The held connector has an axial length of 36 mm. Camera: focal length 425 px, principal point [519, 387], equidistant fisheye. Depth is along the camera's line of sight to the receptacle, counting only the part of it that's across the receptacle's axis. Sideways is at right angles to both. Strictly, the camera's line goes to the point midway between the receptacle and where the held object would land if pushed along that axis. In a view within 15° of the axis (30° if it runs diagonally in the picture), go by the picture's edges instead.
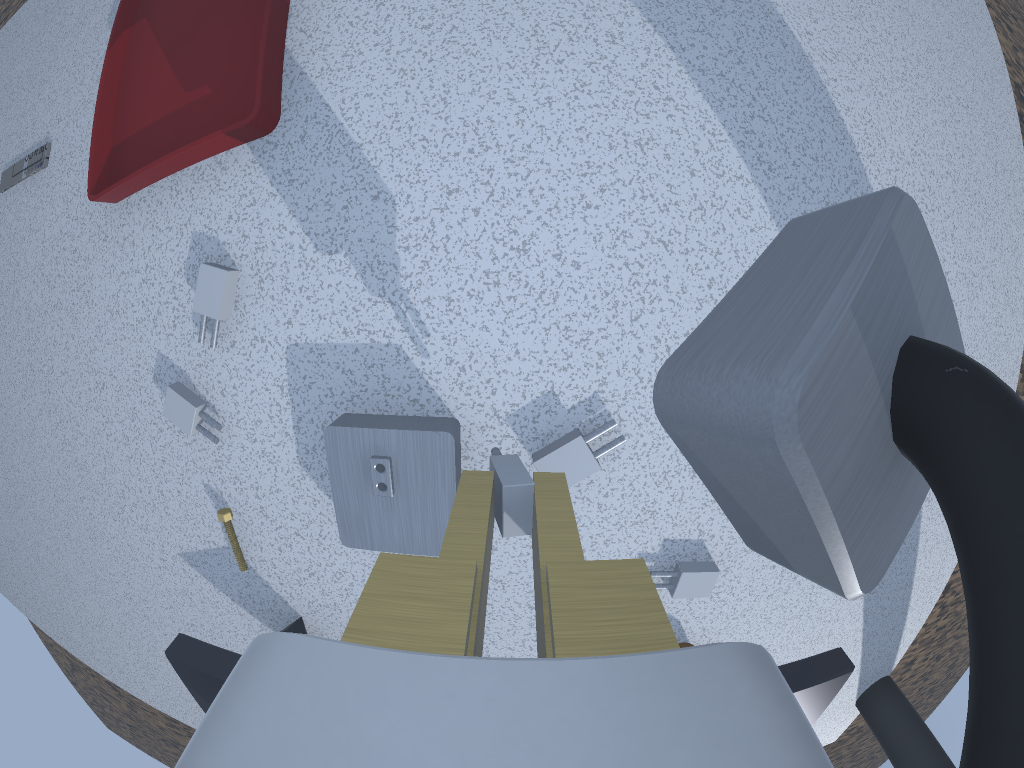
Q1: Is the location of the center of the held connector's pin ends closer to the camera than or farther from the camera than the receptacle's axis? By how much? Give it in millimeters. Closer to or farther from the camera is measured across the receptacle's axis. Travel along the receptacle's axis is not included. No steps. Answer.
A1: 26 mm closer

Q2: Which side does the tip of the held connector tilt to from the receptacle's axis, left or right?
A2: left

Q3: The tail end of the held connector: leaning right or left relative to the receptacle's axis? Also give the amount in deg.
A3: 12° right

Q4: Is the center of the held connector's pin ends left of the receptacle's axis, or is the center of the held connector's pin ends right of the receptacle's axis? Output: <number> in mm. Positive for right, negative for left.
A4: +36

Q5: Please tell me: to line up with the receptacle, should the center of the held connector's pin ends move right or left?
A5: left

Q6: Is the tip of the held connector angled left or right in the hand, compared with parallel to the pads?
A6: left

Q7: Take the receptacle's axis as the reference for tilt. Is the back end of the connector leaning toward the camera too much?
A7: Yes

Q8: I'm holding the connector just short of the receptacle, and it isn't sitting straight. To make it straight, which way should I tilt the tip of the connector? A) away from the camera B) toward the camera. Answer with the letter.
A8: B

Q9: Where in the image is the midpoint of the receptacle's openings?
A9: [380, 478]

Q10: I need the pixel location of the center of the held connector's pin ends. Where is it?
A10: [495, 461]

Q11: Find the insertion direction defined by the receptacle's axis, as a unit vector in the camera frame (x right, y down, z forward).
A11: [0.00, -0.25, 0.97]

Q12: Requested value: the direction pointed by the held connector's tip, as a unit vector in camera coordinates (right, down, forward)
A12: [-0.23, -0.23, 0.94]

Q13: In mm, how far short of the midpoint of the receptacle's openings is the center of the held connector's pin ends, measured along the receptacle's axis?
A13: 2 mm

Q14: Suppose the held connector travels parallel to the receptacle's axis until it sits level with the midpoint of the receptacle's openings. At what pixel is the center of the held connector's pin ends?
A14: [495, 459]
